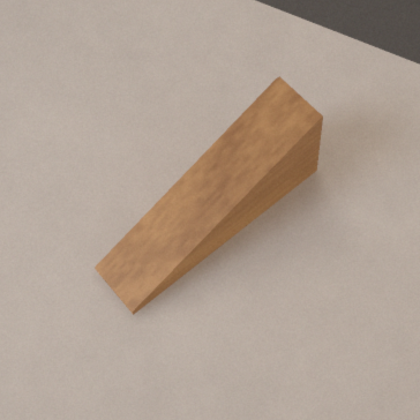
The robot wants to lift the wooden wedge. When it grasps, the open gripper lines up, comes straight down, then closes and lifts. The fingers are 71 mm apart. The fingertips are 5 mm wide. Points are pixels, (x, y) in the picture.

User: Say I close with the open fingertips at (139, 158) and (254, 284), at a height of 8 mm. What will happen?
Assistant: It's held firmly, and lifts cleanly.
